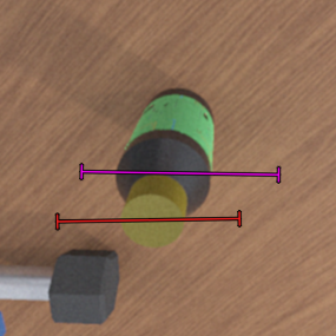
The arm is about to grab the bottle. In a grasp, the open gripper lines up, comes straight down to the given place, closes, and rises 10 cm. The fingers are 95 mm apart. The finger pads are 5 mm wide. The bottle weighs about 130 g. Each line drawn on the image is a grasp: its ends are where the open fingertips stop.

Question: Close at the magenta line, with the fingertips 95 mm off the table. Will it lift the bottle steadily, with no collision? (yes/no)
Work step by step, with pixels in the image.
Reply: Open fingertips: (81, 171) and (278, 174)
Way in: clear.
The fingers overlap it by 22 mm from their tips.
They meet a corner or a slope.
That's too steep for friction to hold.
Answer: no
